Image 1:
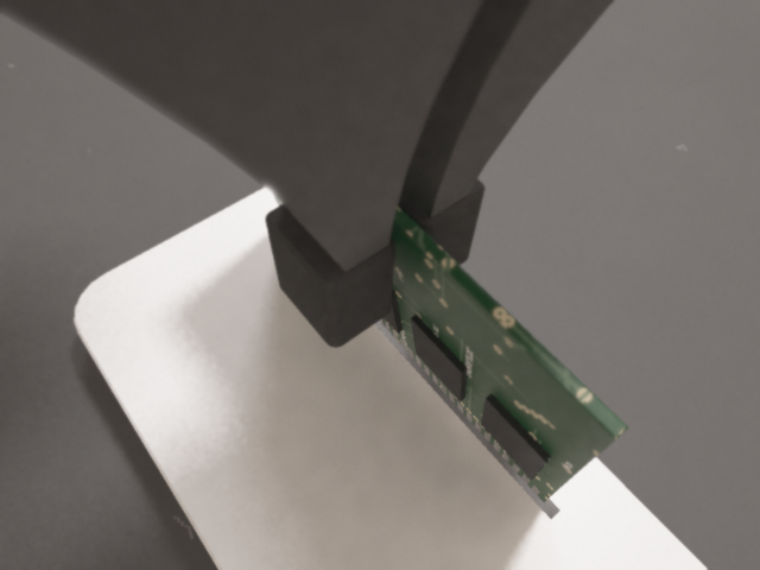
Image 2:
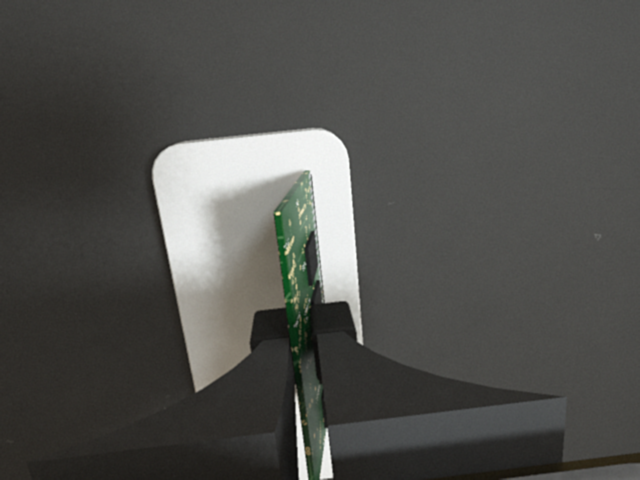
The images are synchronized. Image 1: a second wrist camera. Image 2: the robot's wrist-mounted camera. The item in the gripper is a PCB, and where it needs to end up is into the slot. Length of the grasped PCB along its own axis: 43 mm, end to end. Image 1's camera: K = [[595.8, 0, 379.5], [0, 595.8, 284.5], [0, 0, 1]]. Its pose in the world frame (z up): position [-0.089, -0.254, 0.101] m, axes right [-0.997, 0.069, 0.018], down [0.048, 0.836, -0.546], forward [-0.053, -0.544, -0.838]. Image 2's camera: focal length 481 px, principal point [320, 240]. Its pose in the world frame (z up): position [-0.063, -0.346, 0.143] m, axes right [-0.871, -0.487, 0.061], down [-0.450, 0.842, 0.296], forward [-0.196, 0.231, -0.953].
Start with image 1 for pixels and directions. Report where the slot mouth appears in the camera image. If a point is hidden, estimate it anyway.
[405, 349]
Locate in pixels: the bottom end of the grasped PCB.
[397, 334]
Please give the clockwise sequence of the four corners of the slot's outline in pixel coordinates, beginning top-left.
[289, 229], [298, 224], [556, 505], [546, 515]
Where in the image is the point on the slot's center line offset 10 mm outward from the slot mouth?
[408, 320]
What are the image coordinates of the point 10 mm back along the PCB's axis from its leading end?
[392, 310]
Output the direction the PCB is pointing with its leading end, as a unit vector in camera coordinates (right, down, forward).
[0.11, 0.45, 0.89]
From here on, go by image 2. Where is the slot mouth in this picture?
[320, 289]
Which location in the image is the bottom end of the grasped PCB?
[319, 286]
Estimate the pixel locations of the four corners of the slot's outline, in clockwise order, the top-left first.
[304, 177], [312, 177], [333, 385], [326, 386]
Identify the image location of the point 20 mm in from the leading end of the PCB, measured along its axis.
[311, 318]
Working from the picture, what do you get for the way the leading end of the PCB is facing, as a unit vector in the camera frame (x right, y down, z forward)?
[0.11, -0.32, 0.94]
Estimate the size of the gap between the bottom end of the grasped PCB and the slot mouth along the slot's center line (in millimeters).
2.5 mm
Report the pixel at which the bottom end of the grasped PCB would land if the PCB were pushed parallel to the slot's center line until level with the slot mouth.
[319, 283]
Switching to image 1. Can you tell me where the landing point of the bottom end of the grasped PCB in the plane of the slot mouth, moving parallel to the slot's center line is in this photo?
[397, 341]
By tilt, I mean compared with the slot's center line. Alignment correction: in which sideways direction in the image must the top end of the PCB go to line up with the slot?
Right
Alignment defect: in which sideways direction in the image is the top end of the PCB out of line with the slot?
Left
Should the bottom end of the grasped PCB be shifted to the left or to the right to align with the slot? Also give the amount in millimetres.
Right, 1.5 mm
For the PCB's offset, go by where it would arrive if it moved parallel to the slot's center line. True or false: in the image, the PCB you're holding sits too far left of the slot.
True
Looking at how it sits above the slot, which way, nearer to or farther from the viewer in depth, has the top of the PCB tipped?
Toward the viewer
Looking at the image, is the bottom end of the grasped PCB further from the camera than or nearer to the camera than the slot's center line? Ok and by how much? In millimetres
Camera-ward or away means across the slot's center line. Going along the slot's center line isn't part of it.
Further, 1.4 mm
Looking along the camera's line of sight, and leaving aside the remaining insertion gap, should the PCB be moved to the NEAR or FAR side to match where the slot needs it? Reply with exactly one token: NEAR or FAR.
NEAR
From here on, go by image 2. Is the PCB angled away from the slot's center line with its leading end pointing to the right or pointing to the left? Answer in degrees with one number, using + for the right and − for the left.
10
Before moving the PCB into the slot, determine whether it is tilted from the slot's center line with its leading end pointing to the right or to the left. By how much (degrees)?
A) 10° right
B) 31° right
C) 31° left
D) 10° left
A
